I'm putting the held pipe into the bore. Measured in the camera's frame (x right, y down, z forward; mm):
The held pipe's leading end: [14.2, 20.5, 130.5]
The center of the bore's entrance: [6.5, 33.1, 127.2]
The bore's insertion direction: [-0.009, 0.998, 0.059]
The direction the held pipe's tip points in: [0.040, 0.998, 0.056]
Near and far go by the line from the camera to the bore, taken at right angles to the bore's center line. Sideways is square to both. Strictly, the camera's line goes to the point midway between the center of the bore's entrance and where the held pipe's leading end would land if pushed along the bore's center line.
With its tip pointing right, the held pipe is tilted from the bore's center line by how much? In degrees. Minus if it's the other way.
3

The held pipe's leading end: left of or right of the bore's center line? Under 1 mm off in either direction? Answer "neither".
right

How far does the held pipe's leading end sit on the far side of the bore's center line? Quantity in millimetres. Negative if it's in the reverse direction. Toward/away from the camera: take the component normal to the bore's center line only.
5
